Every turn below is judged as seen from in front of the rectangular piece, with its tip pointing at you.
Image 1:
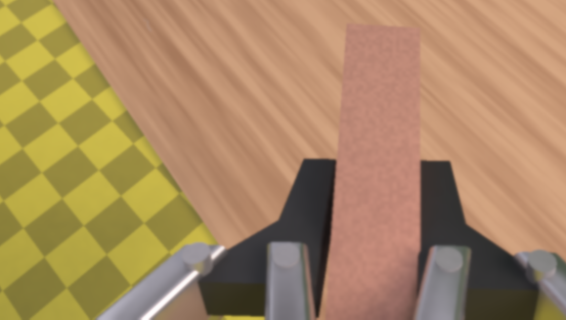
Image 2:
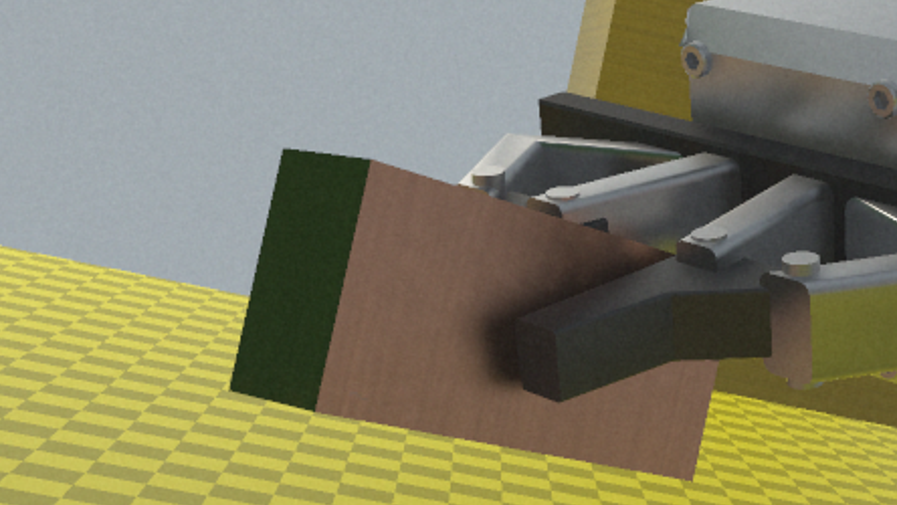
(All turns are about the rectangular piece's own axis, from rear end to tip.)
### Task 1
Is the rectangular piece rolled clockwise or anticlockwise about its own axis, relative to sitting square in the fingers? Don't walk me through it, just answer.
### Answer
anticlockwise
